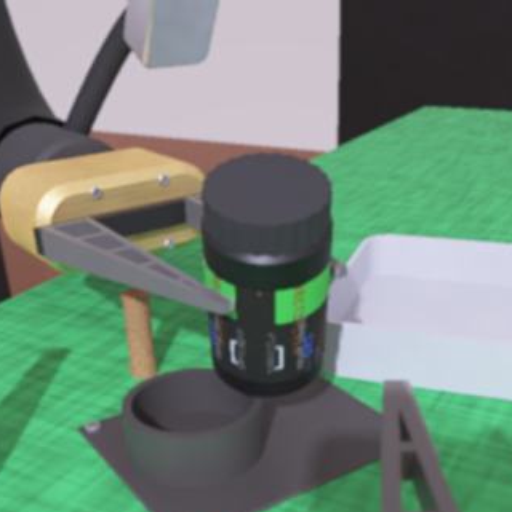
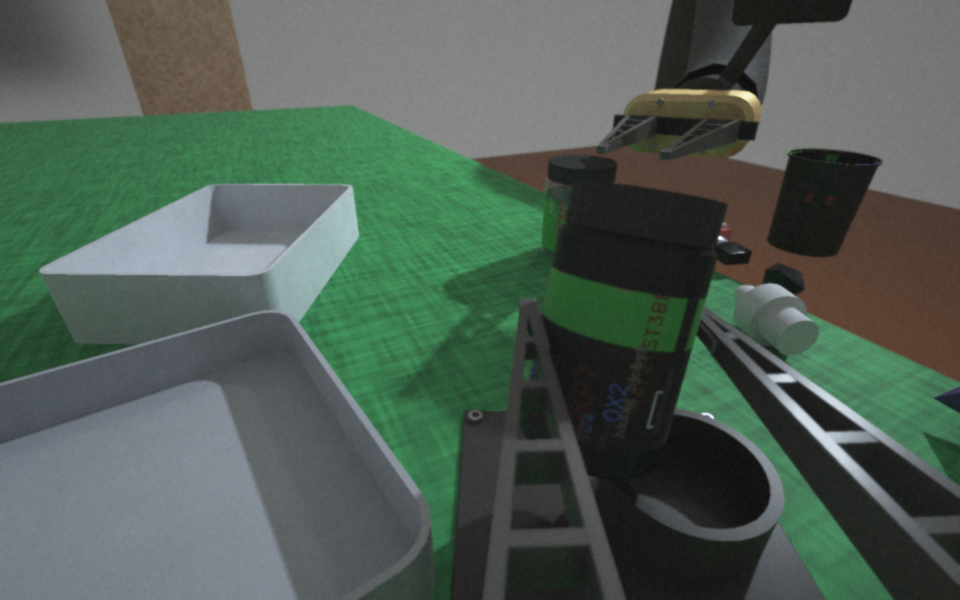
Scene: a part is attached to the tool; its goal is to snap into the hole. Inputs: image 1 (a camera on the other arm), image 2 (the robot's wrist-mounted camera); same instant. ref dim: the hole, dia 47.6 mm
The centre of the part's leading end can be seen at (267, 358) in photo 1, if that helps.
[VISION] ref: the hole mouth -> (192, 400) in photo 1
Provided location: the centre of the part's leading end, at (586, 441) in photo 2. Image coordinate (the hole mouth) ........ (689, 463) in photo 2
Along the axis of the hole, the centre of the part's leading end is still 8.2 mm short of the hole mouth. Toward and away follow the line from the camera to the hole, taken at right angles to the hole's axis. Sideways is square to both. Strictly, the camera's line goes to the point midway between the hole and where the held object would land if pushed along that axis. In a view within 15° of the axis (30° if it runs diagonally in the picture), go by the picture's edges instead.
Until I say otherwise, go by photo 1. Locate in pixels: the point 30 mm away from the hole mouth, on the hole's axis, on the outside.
(186, 330)

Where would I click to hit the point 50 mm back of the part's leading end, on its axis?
(267, 260)

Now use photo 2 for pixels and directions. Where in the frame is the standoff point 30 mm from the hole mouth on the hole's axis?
(710, 393)

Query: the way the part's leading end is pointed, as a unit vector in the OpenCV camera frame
[-0.17, 0.96, 0.22]

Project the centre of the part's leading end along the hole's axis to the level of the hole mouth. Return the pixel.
(584, 458)

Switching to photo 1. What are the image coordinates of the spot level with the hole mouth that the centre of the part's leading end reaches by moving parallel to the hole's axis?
(268, 376)

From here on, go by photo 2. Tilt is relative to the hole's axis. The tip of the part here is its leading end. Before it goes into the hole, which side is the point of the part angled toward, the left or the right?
It's angled toward the left.

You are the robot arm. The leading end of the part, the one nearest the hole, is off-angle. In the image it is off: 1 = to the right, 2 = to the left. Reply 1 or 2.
2

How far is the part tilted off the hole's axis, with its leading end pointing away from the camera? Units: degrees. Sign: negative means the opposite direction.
-18.7

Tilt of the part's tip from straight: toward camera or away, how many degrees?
Toward, 18.7°

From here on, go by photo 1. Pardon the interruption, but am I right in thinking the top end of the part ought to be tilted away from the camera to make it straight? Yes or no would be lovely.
Yes

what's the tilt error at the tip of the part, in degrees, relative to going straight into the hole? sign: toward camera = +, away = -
-18.8°
